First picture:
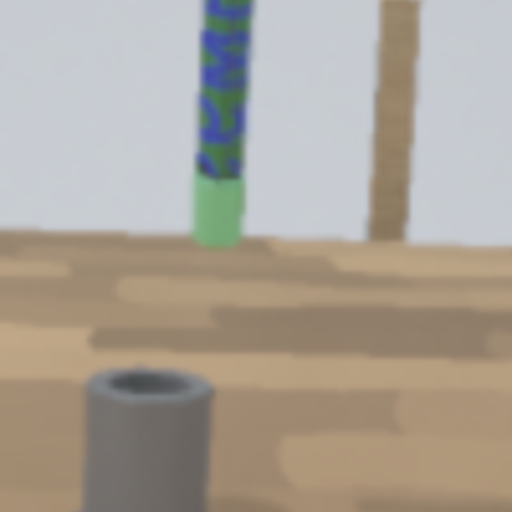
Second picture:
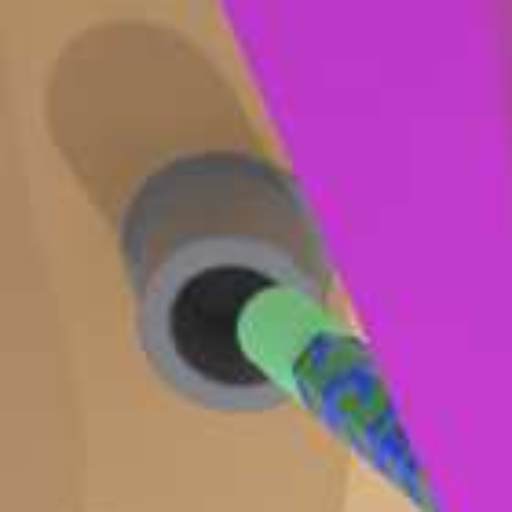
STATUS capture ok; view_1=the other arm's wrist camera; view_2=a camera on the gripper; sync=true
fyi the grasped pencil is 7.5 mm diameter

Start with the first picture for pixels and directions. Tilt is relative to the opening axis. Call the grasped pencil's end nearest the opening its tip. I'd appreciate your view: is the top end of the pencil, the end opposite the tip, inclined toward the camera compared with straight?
Yes

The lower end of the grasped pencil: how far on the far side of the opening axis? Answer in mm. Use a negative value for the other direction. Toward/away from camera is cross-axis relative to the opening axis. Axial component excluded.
-2.5

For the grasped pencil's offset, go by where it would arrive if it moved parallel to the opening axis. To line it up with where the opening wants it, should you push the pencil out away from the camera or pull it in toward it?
Push out
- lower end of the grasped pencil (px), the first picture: [216, 239]
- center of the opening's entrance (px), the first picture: [149, 382]
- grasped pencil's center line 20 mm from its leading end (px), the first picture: [223, 111]
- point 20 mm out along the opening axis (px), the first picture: [155, 248]
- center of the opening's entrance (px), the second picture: [235, 328]
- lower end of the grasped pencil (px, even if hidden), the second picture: [273, 323]
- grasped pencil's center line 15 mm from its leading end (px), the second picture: [350, 387]
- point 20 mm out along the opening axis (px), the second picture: [241, 404]
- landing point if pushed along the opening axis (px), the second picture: [263, 246]
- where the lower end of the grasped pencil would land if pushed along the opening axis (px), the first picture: [208, 389]
